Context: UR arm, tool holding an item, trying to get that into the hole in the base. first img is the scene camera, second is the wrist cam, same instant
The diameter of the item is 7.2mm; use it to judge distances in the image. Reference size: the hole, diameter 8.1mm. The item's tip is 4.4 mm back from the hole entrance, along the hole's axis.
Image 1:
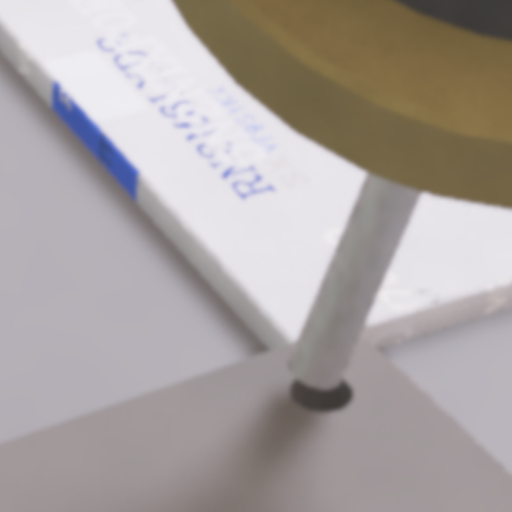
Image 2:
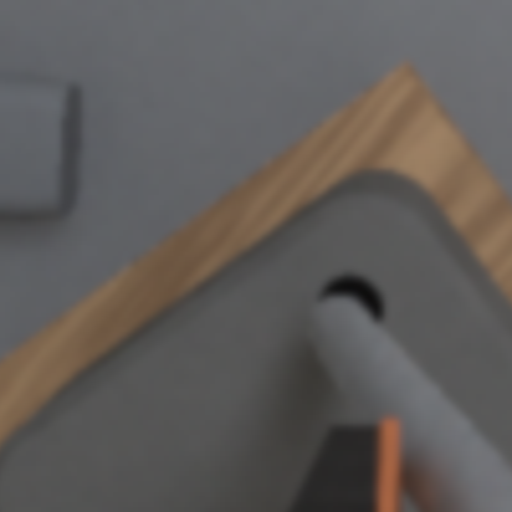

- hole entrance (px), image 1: [321, 392]
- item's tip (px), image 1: [314, 370]
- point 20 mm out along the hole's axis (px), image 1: [336, 265]
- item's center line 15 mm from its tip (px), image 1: [354, 277]
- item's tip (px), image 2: [337, 326]
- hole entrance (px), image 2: [350, 307]
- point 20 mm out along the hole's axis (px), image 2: [335, 348]
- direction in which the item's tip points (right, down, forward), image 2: [-0.23, -0.03, 0.97]
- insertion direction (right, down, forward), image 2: [0.00, -0.07, 1.00]
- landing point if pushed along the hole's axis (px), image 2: [340, 318]
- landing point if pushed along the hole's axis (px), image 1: [311, 397]
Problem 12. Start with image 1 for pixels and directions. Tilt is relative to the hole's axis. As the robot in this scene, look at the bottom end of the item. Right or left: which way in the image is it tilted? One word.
left
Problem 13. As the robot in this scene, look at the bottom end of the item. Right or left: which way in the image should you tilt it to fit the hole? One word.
right
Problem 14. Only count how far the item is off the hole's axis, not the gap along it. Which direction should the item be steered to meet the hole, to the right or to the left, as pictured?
It should be steered to the right.
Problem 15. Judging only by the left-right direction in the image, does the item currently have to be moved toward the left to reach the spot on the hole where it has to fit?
No
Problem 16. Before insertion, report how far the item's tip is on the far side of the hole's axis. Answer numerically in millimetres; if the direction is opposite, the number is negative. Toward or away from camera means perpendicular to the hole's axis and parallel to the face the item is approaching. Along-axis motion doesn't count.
-1.3
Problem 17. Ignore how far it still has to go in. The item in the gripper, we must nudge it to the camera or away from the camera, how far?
Away from the camera, 1.3 mm.
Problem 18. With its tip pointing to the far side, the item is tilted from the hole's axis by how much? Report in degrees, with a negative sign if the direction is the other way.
-2
